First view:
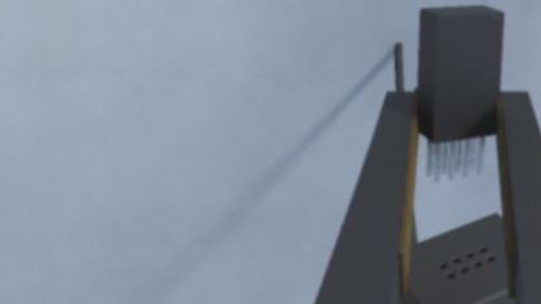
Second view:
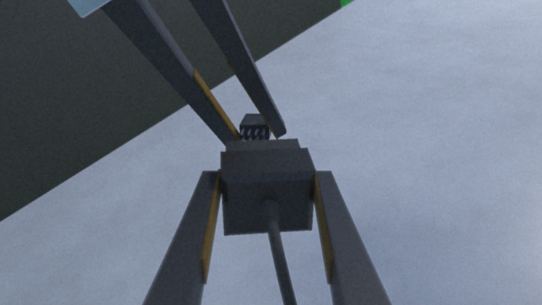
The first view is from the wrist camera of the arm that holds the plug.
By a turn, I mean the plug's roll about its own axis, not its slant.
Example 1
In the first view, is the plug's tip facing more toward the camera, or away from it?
away
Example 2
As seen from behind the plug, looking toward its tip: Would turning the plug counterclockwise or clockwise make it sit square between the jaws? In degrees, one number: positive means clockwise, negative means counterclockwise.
+28
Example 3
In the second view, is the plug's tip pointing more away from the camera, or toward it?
toward
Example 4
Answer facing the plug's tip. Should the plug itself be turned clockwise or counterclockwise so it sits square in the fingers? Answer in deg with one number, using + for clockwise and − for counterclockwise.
-28
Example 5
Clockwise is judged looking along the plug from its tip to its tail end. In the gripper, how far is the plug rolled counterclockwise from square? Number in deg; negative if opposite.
-28
